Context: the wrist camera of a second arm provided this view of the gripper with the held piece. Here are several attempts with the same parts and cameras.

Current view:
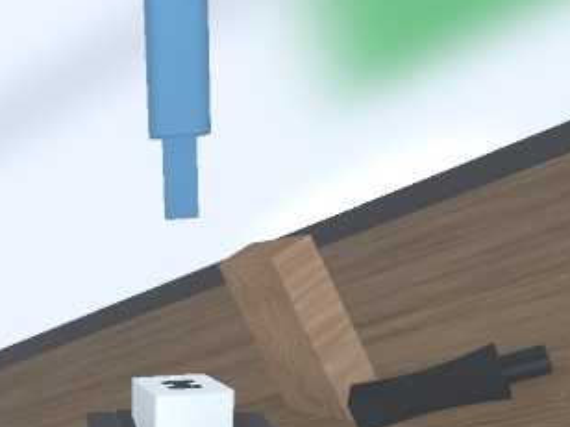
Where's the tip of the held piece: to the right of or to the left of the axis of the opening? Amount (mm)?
1 mm left
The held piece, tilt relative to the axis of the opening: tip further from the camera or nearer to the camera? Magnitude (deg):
1° further
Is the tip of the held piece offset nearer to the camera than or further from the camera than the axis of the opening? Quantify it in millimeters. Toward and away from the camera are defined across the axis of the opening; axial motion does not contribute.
2 mm further
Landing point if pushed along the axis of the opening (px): [177, 382]

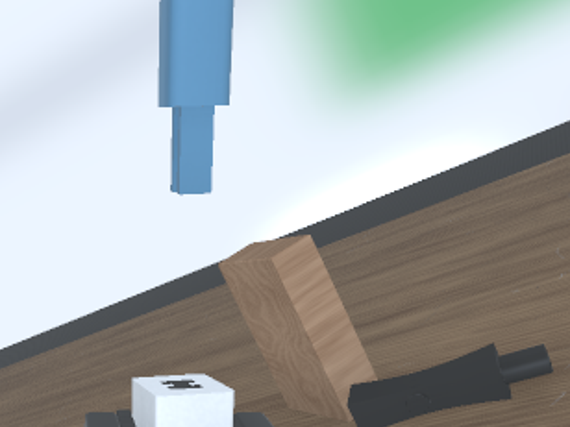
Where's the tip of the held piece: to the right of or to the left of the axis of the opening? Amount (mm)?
1 mm right
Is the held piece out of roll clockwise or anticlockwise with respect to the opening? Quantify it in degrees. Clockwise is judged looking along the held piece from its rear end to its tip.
5° clockwise
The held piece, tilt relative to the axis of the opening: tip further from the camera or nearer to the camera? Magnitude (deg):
6° further
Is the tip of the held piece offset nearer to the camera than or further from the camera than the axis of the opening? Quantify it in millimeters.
2 mm nearer
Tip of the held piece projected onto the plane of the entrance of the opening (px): [185, 386]
